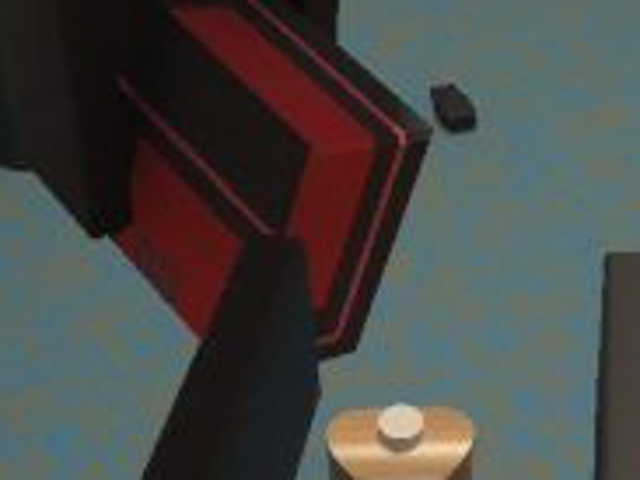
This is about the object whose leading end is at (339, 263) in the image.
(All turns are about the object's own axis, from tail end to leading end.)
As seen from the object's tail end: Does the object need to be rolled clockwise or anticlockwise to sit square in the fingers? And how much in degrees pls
clockwise, 16.1°

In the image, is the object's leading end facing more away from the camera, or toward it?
toward

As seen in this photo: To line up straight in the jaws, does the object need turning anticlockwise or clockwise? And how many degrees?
anticlockwise, 16.1°

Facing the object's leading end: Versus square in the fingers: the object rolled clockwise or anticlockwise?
clockwise

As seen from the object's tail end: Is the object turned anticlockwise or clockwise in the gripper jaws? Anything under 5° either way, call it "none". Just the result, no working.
anticlockwise
